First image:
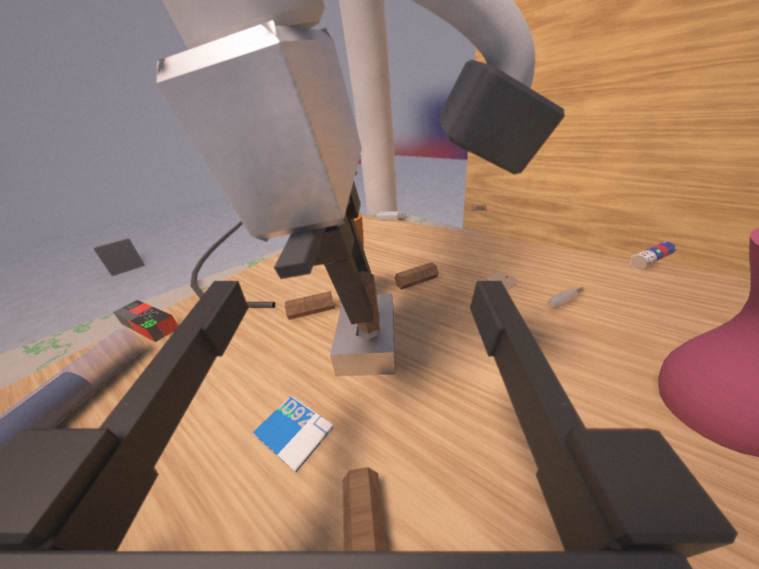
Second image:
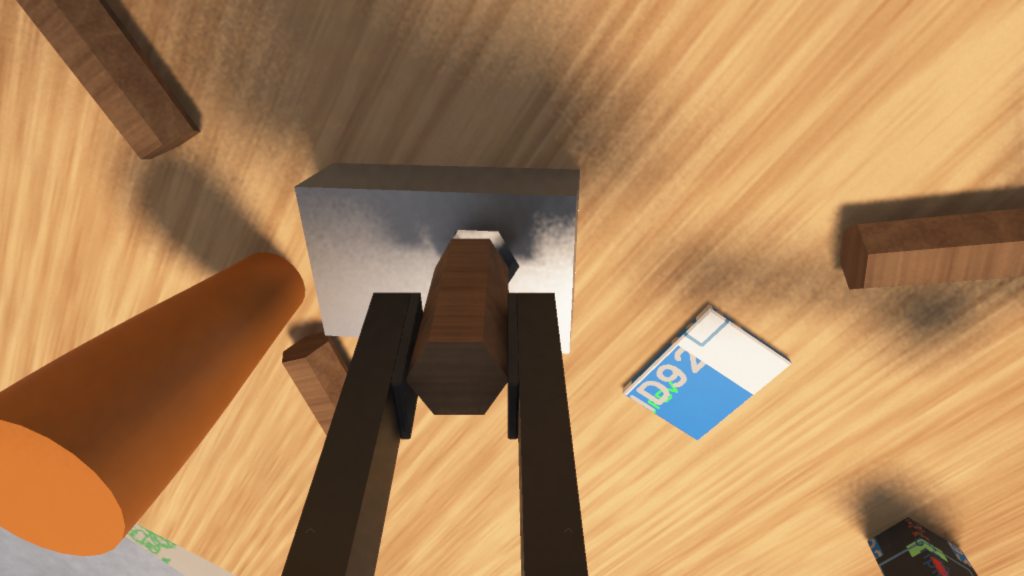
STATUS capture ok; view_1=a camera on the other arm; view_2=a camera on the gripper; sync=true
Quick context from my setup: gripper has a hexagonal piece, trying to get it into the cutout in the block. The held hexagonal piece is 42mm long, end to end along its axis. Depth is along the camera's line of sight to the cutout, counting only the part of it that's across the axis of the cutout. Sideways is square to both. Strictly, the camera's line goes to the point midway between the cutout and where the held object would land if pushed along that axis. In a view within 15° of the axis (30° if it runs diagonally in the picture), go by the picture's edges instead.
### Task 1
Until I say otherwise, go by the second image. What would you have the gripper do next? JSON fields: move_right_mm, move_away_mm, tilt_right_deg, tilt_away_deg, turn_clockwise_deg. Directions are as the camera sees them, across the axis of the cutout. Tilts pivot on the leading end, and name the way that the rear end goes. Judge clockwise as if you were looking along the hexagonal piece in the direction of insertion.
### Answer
{"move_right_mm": 1.1, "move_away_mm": 0.6, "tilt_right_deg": -8, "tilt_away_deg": 4, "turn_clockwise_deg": -1}
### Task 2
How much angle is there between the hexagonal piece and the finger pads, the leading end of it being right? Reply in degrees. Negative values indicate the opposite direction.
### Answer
0
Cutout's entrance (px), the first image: (368,329)
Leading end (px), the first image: (369,324)
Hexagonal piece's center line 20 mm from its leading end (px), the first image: (365,304)
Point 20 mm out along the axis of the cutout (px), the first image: (365,307)
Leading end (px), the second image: (471,268)
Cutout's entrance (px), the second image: (478,264)
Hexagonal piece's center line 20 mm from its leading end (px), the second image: (466,312)
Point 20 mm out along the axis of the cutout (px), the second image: (459,305)
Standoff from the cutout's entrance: 4.3 mm
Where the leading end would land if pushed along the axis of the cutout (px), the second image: (475,260)
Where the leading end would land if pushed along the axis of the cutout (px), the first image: (369,329)
